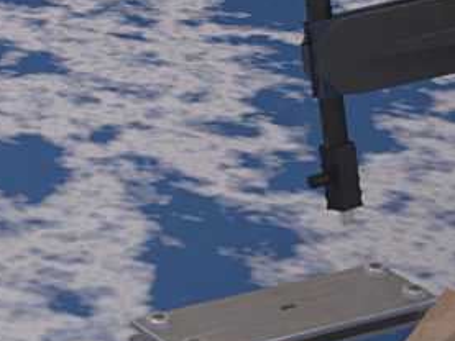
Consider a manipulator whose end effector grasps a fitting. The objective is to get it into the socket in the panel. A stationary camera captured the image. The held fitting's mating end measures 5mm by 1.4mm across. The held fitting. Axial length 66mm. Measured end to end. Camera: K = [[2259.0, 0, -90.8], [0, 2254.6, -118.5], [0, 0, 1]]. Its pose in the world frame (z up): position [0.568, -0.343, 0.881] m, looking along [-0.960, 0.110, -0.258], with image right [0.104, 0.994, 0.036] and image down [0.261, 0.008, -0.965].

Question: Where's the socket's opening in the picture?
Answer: [288, 306]
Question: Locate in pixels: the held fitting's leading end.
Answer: [347, 225]
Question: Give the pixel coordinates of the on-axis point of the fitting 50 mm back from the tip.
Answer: [324, 48]
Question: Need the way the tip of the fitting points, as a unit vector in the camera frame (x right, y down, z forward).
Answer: [0.14, 0.99, 0.07]
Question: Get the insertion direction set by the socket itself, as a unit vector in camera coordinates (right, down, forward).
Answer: [-0.04, 0.97, 0.26]
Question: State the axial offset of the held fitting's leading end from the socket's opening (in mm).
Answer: 26 mm
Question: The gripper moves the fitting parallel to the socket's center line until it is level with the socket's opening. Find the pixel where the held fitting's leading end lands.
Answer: [339, 311]
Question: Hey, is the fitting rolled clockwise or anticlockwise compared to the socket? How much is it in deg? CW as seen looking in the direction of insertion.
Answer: Unclear from this view: probably between 15° clockwise and 27° anticlockwise. A closer look or another angle would help.
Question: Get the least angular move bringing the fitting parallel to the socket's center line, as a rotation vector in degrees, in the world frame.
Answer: [-9, 12, 0]
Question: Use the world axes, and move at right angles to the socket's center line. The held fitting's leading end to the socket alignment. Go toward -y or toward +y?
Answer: -y
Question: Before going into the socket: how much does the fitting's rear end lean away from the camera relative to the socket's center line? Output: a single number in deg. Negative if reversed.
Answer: 8
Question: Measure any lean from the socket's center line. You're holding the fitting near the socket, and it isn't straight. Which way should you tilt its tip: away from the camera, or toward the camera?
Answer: away
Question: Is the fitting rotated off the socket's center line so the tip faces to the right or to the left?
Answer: Right
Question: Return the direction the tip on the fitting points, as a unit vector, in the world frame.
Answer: [0.20, 0.16, -0.97]
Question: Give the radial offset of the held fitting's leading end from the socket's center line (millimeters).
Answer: 14 mm
